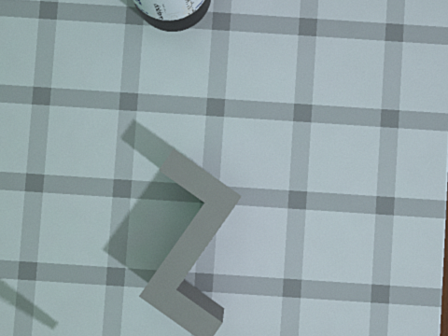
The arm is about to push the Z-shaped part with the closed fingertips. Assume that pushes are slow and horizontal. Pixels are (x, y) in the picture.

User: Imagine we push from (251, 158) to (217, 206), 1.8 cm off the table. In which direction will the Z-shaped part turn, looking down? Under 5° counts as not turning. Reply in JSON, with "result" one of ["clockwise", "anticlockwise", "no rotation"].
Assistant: {"result": "no rotation"}
